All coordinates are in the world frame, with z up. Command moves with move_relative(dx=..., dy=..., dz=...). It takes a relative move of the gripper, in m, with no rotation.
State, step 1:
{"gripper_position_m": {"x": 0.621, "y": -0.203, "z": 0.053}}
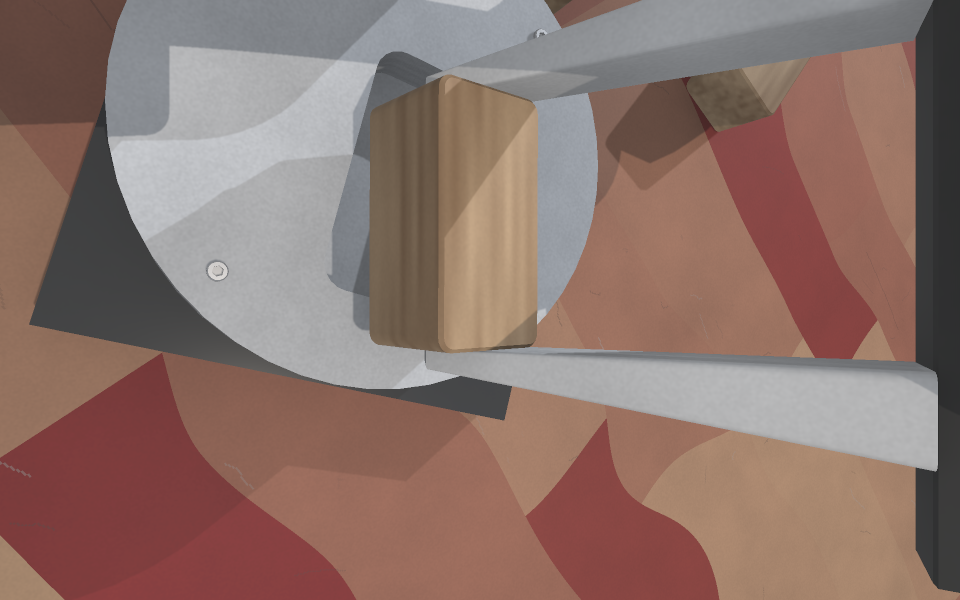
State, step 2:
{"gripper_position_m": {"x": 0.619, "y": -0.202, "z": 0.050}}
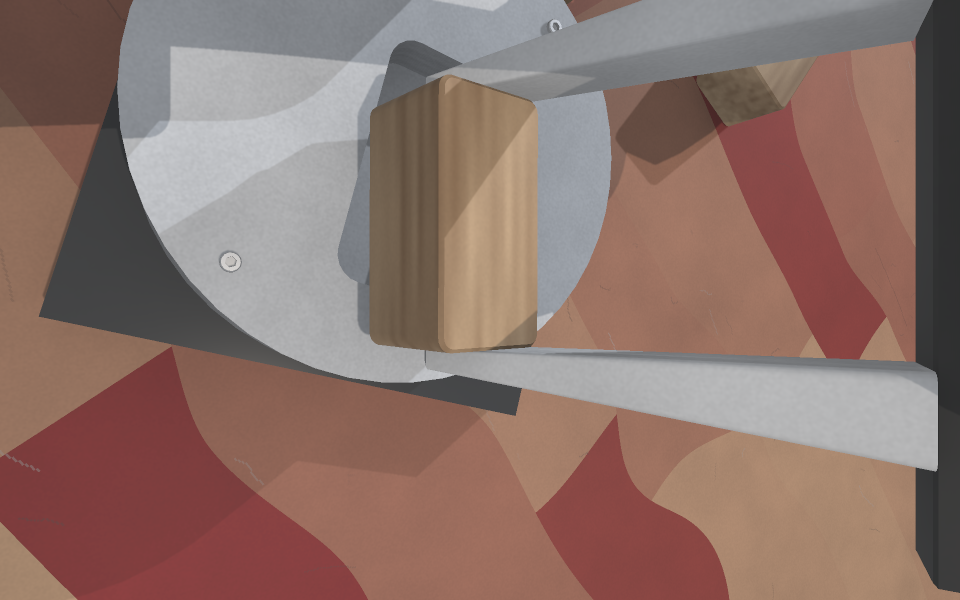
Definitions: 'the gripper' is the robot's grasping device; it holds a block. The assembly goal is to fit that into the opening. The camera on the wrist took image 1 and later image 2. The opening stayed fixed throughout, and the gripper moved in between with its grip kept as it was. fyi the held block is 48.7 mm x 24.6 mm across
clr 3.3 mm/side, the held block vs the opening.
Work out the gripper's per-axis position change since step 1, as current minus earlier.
{"x": -0.002, "y": 0.001, "z": -0.003}
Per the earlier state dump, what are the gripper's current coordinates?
{"x": 0.619, "y": -0.202, "z": 0.050}
